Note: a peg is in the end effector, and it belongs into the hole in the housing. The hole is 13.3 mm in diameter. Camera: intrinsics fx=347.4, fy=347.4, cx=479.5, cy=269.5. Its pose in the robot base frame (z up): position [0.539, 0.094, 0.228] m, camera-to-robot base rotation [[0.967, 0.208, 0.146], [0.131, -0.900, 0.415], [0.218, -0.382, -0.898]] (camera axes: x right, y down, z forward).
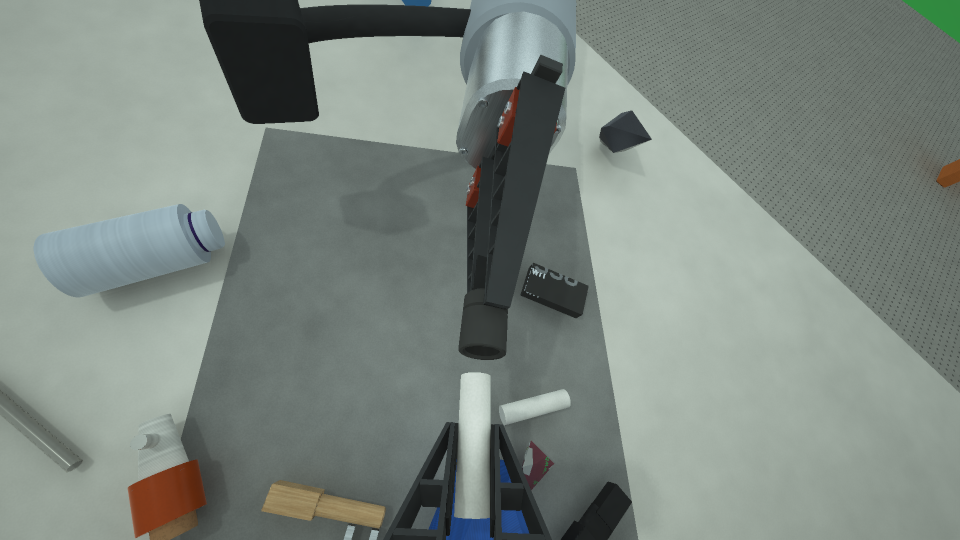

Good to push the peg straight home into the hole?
Not yet. Swing the peg's back end 4° left, pivoting on its leading end. Shift the peg 1.6 mm right and 5.4 mm toward the camera. Then slide it straight in.

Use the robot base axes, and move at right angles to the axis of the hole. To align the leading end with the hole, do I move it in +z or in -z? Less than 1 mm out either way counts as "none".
+z

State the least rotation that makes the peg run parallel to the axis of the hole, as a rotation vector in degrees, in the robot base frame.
[0, 0, -4]
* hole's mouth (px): [482, 352]
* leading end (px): [475, 376]
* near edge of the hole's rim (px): [482, 347]
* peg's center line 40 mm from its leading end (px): [472, 500]
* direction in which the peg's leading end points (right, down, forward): [0.02, -0.86, 0.51]

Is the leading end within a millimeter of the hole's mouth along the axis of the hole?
no
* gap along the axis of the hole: 7.6 mm
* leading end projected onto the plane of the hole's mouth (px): [477, 356]
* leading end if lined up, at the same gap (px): [480, 372]
